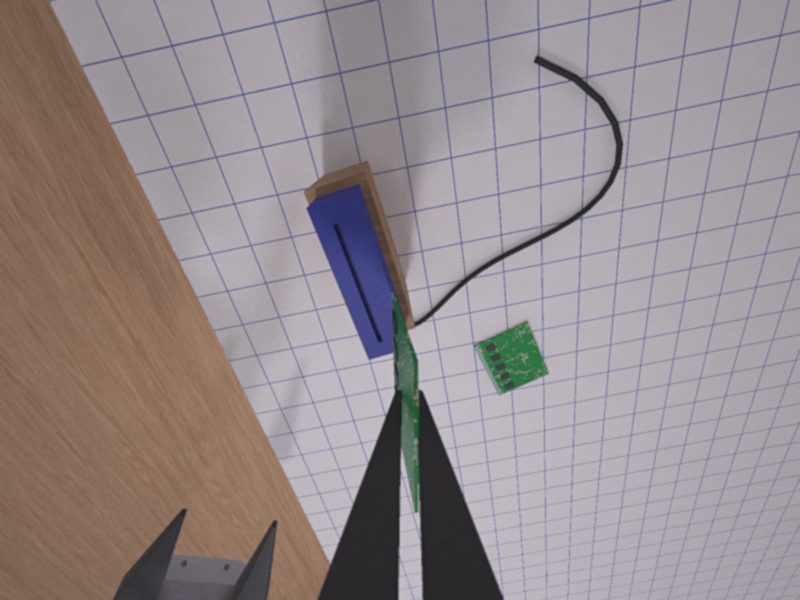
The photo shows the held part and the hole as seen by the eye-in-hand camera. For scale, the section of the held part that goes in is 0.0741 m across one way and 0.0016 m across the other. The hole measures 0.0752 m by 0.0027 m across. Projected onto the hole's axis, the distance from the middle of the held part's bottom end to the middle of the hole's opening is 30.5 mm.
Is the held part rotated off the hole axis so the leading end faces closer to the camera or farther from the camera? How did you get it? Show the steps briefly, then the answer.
Leading end at (394, 358)
50 mm back along its center line: (412, 428)
If it were straight, that would be at (400, 432)
The difference has a component of 3.0 px closer to the camera
At about 1.9 px/mm, that's 3.0 / 1.9 = 1.6 mm
Its tail end leans asin(1.6 / 50) = 2° that way, so its leading end points farther from the camera
Final answer: farther
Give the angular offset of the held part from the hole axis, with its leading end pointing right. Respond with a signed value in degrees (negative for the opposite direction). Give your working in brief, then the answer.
Leading end at (394, 358)
50 mm back along its center line: (412, 428)
If it were straight, that would be at (400, 432)
The difference has a component of 11.2 px right
At about 2.55 px/mm, that's 11.2 / 2.55 = 4.4 mm
Its tail end leans asin(4.4 / 50) = 5° that way, so its leading end points left
Final answer: -5
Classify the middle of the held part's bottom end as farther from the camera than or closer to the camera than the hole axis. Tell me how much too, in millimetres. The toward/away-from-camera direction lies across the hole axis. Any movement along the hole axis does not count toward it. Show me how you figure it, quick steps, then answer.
Leading end at (394, 358), hole at (359, 287)
Gap along the axis ≈ 30.5 mm
Pushed straight in, it lands at (392, 328)
Its miss has a component of 40.9 px farther from the camera
Scale that way ≈ 1.54 px/mm
Offset = 40.9 / 1.54 = 26.6 mm
Final answer: farther, 26.6 mm
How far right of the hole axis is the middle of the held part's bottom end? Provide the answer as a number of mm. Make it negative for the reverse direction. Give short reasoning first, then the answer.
Leading end at (394, 358), hole at (359, 287)
Gap along the axis ≈ 30.5 mm
Pushed straight in, it lands at (392, 328)
Its miss has a component of 32.0 px right
Scale that way ≈ 1.73 px/mm
Offset = 32.0 / 1.73 = 18.5 mm
Final answer: +18.5
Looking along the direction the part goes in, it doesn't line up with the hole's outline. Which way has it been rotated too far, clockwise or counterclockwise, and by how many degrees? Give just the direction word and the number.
clockwise 16
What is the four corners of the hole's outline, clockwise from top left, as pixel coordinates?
(333, 225), (338, 224), (382, 340), (378, 341)
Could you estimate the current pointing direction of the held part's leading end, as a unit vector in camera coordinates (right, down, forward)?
[-0.15, -0.40, 0.90]
